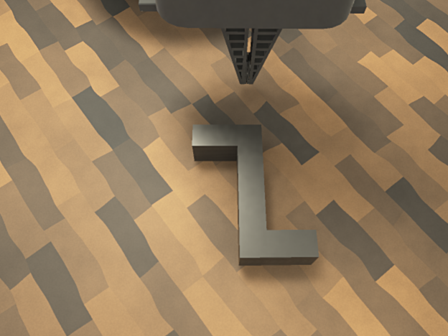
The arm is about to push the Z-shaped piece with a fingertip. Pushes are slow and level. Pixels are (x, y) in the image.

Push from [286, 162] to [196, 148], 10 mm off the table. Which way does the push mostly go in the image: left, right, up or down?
left

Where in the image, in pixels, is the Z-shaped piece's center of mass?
[250, 192]

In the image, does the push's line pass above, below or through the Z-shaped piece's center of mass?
Above it

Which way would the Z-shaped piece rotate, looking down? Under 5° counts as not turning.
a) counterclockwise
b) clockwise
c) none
a
